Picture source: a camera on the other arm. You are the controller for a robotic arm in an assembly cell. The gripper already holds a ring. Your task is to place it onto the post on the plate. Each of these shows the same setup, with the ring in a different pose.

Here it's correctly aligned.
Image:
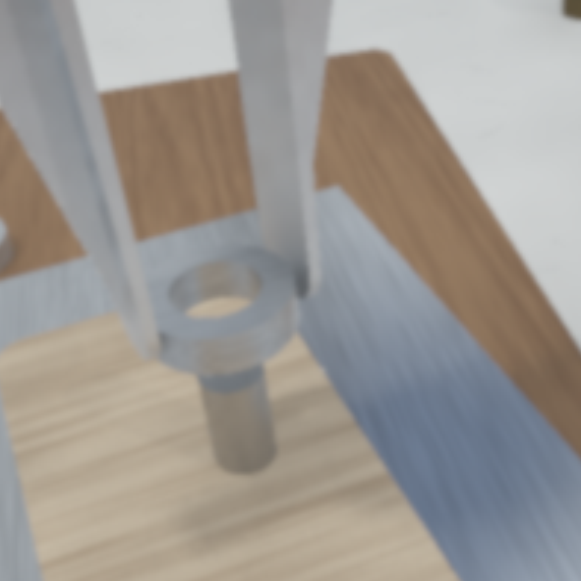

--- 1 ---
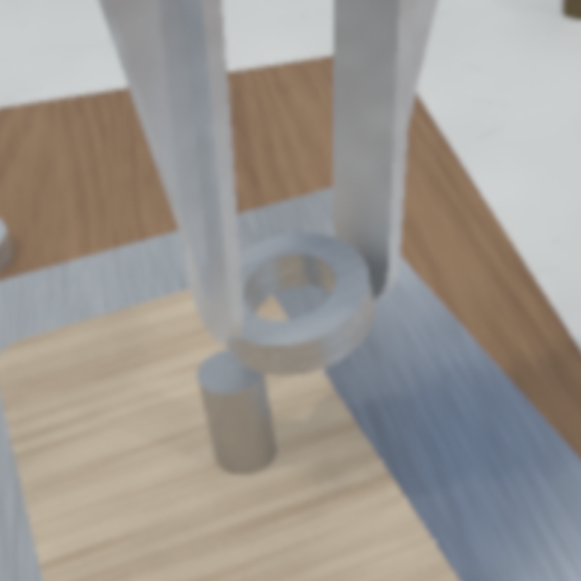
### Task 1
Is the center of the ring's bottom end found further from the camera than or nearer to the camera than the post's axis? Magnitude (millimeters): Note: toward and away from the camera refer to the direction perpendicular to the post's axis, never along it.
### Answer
1 mm further

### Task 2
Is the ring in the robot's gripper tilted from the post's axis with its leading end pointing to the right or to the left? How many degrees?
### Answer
6° right

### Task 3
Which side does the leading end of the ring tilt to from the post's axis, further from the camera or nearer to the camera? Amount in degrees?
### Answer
7° further
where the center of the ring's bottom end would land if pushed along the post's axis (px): (302, 357)
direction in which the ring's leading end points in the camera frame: [0.17, 0.62, 0.76]

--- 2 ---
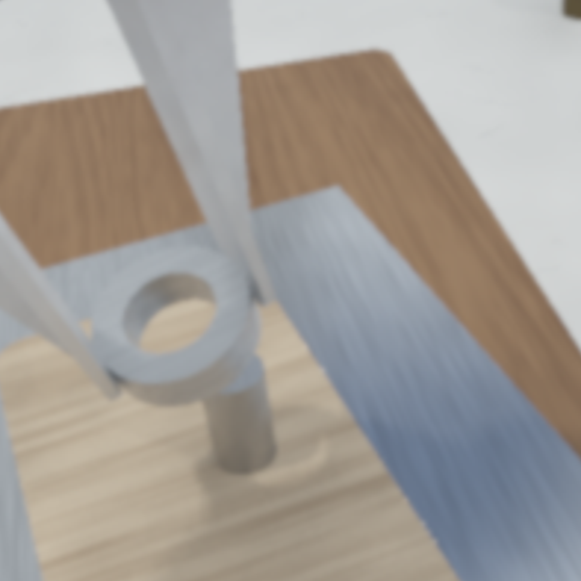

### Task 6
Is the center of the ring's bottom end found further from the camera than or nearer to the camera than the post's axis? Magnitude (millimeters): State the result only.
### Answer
3 mm nearer

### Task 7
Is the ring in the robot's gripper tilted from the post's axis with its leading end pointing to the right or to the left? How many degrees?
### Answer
11° right

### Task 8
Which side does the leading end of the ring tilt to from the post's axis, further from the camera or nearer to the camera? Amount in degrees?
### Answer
15° further
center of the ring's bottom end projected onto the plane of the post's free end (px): (195, 388)
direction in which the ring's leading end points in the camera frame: [0.20, 0.49, 0.85]

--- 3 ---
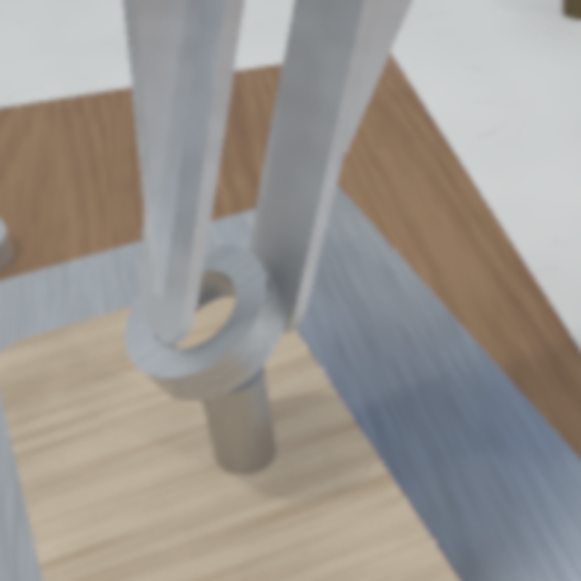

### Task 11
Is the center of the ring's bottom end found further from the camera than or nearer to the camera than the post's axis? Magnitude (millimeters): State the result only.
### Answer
1 mm nearer

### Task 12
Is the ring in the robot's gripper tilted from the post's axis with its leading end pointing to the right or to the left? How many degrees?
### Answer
22° right

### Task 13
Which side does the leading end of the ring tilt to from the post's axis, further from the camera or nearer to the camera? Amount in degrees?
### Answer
9° further
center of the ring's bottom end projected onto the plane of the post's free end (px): (224, 375)
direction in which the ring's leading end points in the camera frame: [0.41, 0.51, 0.76]

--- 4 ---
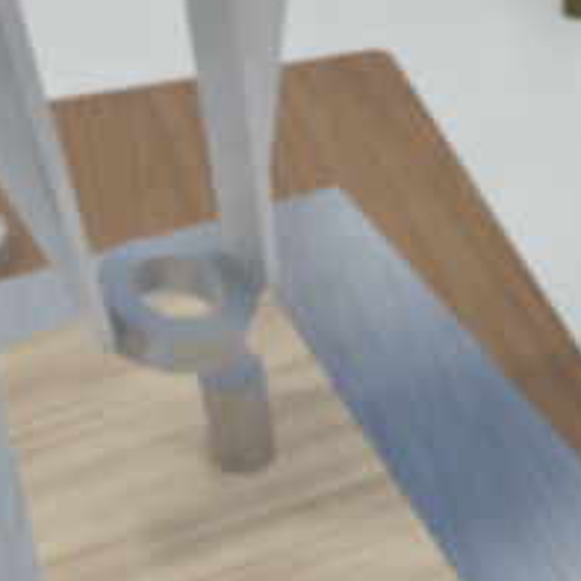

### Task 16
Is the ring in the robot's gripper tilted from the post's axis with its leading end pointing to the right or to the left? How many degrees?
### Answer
18° left

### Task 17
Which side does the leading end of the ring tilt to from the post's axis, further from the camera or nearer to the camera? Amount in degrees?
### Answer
6° further
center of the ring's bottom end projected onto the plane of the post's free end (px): (186, 375)
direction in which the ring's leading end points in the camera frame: [-0.24, 0.70, 0.68]

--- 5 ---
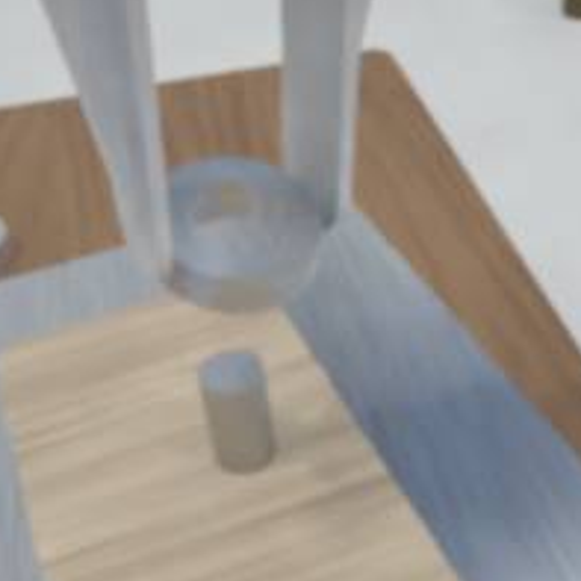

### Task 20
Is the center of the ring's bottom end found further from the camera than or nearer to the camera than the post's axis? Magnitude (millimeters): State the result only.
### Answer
3 mm nearer

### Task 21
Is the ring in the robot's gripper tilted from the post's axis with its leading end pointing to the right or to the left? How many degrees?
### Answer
11° left

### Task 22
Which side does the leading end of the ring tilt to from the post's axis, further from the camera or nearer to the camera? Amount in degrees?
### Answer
13° further
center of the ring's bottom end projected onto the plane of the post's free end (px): (254, 377)
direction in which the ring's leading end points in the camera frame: [-0.15, 0.59, 0.80]

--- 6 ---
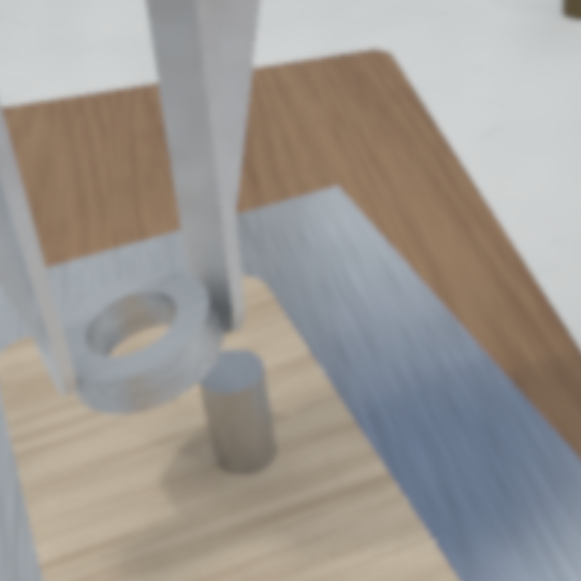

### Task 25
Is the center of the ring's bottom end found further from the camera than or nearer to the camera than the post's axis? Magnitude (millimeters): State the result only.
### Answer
4 mm nearer

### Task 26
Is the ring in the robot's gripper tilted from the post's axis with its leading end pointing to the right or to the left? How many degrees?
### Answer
10° right
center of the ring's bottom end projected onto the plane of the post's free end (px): (159, 398)
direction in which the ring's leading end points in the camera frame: [0.25, 0.69, 0.68]

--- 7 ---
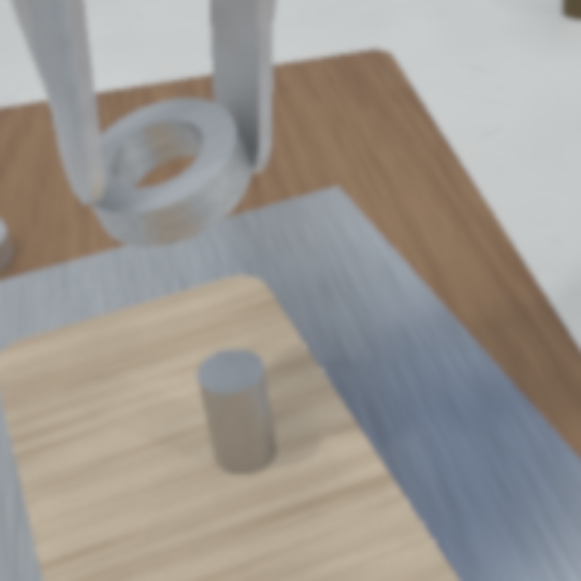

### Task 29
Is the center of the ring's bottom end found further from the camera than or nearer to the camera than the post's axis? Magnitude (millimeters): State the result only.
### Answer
14 mm further

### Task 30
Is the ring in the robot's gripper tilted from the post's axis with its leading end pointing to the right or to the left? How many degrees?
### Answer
12° right

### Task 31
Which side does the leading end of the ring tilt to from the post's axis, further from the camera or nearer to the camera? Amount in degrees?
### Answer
9° further
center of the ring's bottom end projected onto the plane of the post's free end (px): (204, 331)
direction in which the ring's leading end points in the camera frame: [0.25, 0.56, 0.79]
